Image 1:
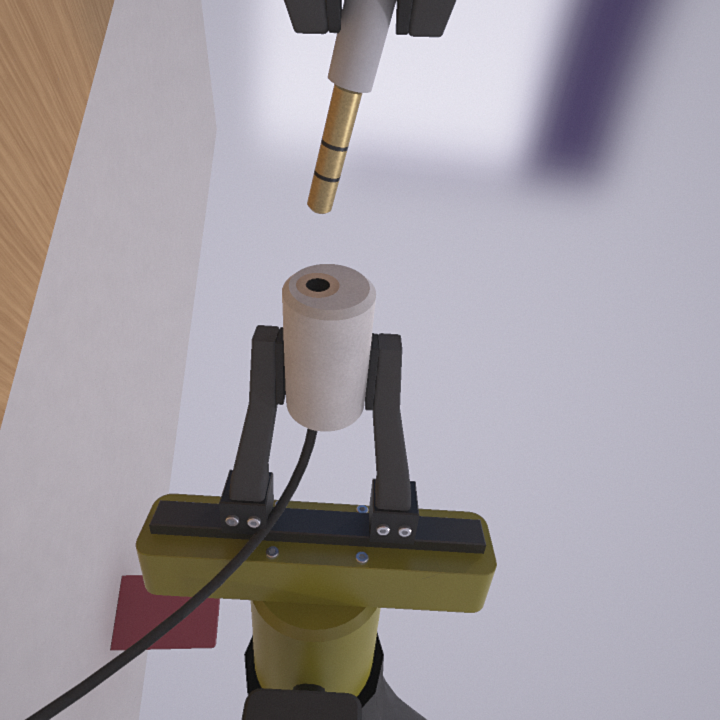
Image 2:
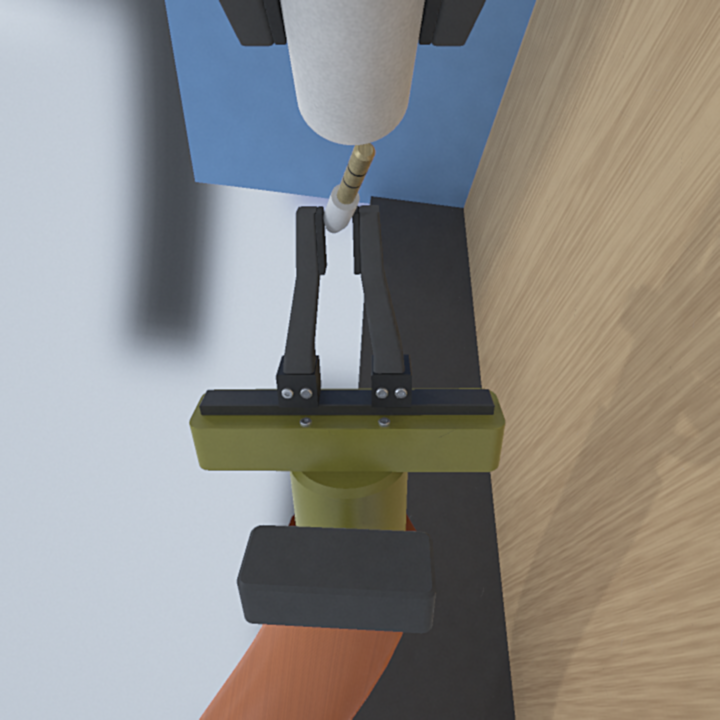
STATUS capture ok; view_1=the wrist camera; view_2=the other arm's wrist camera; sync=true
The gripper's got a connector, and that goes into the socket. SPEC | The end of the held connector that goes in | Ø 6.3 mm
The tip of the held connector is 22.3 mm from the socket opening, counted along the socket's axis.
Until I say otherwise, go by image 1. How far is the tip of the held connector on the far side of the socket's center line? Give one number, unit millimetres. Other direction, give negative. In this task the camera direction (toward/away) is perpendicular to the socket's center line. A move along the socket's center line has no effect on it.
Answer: 0.6
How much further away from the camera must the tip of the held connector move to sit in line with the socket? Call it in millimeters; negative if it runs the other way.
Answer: -0.6
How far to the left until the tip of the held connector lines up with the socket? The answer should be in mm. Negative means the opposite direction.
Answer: -0.1
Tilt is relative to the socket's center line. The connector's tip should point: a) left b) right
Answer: b
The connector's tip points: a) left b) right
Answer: a
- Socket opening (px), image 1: [317, 285]
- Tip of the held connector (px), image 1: [318, 209]
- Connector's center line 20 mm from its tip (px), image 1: [338, 130]
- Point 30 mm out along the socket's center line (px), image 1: [319, 180]
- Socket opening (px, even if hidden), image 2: [366, 99]
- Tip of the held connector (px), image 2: [365, 149]
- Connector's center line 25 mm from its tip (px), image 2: [348, 190]
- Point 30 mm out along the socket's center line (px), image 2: [364, 165]
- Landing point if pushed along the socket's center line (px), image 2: [367, 97]
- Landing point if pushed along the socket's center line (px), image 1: [317, 283]
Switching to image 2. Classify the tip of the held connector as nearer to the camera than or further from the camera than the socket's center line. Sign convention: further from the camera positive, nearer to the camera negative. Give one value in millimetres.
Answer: 0.6
